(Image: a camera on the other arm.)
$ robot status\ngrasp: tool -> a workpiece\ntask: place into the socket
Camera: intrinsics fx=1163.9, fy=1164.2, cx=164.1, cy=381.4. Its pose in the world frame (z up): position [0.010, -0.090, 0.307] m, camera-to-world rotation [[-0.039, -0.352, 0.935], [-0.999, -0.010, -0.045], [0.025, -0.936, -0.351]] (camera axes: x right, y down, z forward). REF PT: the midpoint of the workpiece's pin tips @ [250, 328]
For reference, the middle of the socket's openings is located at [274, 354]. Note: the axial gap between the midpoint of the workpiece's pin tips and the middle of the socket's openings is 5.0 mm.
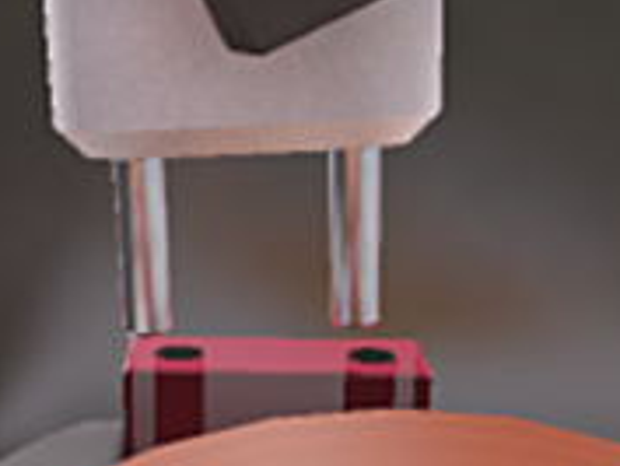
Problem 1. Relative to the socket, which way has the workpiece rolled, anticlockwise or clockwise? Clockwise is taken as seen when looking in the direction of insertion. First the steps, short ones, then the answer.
Across its tip, its midline runs from [125, 333] to [377, 322]
Matched to the socket, that would run from [125, 332] to [378, 324]
So it's rolled about 3° anticlockwise
Answer: anticlockwise
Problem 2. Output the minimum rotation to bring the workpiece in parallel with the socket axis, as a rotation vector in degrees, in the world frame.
[2, -4, 0]
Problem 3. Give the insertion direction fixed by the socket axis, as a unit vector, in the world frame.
[0.00, -0.03, -1.00]
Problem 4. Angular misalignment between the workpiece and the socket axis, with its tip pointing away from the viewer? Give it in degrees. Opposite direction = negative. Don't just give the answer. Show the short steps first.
Tip at [250, 328]
20 mm back along its center line: [244, 105]
If it were straight, that would be at [255, 106]
The difference has a component of 1.9 px away from the viewer
At about 1.59 px/mm, that's 1.9 / 1.59 = 1.2 mm
Its tail end leans asin(1.2 / 20) = 3° that way, so its tip points toward the viewer
Answer: -3
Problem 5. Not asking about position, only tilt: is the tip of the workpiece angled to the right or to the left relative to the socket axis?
right
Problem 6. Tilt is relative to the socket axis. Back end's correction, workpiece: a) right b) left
a
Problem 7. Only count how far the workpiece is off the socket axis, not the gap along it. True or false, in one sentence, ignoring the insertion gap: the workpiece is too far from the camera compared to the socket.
False, it is not too far from the camera.
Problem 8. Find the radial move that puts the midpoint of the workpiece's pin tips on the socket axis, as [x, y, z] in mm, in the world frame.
[6.9, -3.2, 0.1]
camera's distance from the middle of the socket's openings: 11.6 cm
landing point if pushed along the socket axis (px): [249, 379]
